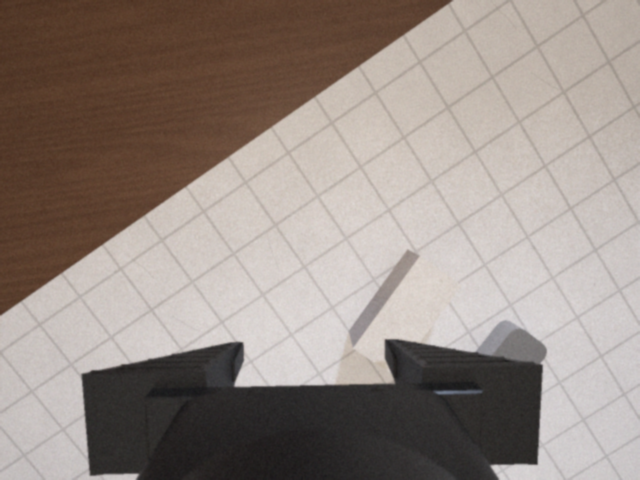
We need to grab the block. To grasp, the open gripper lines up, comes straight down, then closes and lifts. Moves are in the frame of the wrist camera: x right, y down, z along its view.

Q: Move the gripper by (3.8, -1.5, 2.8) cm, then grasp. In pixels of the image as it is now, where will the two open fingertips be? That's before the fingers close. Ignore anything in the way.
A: (333, 303) and (452, 301)

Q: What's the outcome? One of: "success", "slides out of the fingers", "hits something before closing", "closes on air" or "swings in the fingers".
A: success

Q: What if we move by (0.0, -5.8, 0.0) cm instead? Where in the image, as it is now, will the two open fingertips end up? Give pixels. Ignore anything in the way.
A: (244, 210) and (384, 208)

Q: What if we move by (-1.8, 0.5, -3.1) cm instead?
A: (171, 392) and (344, 388)

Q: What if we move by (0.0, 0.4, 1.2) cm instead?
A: (249, 352) and (379, 350)

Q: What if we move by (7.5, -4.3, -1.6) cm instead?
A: (437, 246) and (591, 244)

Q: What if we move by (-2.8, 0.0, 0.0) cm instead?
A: (176, 351) and (316, 348)

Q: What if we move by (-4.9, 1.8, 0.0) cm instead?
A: (125, 395) and (266, 392)
